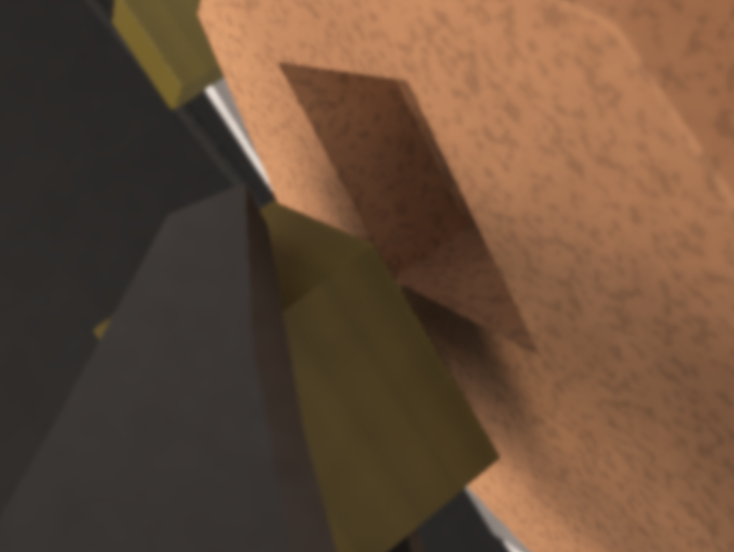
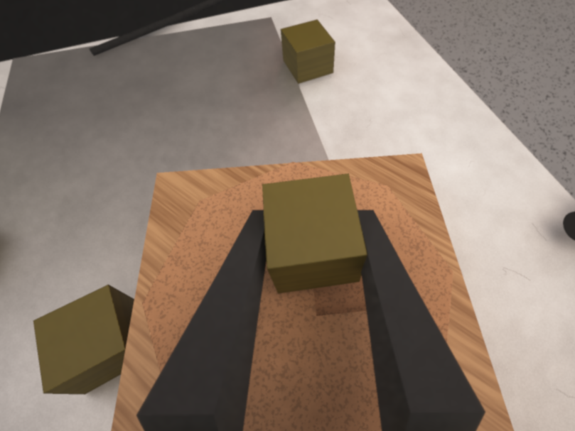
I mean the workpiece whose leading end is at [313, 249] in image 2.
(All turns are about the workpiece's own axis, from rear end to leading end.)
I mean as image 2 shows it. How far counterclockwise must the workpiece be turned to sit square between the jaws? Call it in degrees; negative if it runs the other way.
-8
